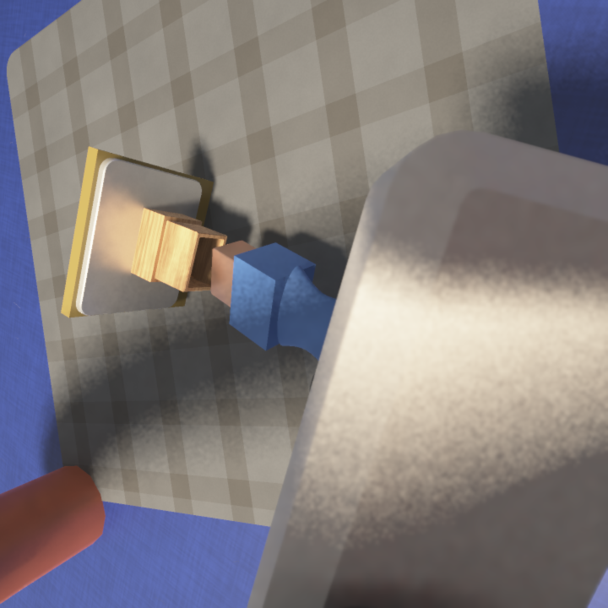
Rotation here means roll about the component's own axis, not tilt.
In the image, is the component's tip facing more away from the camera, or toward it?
away
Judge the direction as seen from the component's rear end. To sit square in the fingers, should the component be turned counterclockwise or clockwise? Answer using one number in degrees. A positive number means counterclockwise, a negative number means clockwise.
-19
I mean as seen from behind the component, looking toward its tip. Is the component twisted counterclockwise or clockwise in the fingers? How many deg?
counterclockwise, 19 degrees
